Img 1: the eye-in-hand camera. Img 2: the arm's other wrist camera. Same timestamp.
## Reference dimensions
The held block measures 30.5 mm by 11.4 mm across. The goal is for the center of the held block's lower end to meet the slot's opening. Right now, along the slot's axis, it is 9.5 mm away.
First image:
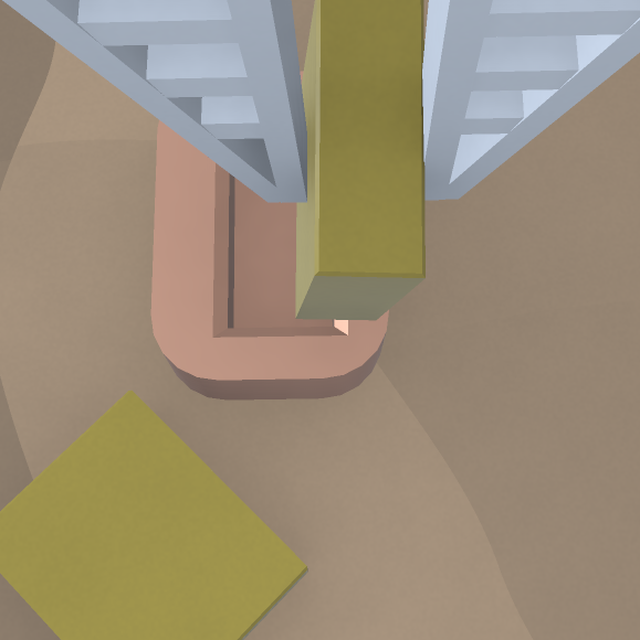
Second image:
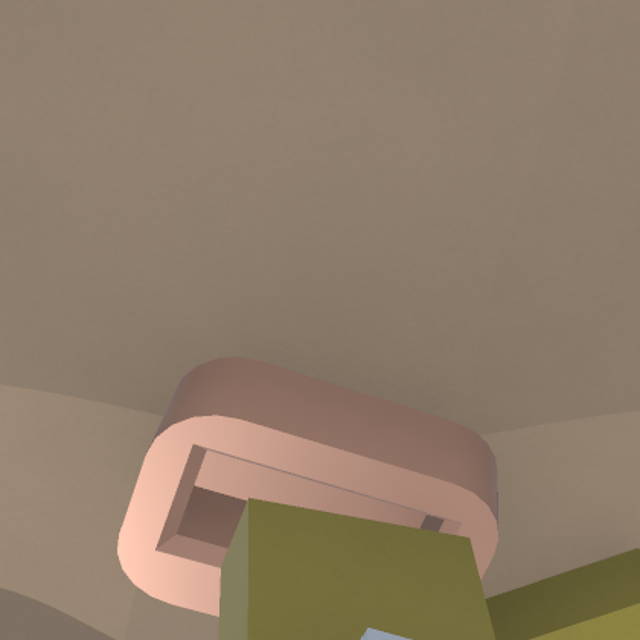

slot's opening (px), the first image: (280, 214)
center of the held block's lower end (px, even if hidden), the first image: (336, 214)
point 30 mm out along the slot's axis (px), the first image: (271, 117)
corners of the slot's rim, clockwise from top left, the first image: (228, 112), (329, 111), (334, 322), (226, 324)
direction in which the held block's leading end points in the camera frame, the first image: [-0.10, 0.11, 0.99]
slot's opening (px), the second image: (308, 536)
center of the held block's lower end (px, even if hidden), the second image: (348, 549)
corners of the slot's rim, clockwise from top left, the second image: (203, 459), (444, 529), (405, 607), (172, 544)
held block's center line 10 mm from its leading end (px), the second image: (354, 605)
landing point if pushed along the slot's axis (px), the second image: (355, 501)
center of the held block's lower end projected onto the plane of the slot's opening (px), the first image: (334, 239)

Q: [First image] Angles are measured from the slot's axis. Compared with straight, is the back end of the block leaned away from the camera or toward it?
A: Toward the camera

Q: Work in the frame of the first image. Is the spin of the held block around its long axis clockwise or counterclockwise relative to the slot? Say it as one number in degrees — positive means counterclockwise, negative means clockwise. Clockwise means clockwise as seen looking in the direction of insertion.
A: -1

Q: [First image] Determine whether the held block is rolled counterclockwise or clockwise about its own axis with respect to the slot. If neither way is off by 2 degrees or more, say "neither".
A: neither

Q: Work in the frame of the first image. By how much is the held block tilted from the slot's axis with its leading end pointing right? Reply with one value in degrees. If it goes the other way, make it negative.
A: -4

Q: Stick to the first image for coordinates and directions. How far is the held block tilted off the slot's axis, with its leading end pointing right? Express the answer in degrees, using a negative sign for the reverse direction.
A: -4

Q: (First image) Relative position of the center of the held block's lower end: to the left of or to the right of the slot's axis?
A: right

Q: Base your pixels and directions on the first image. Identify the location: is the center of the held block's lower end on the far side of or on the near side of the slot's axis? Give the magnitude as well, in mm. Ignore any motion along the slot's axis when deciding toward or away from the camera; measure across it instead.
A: near side, 4.2 mm

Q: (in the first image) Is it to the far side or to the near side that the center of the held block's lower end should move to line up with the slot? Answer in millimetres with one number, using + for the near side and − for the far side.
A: -4.2
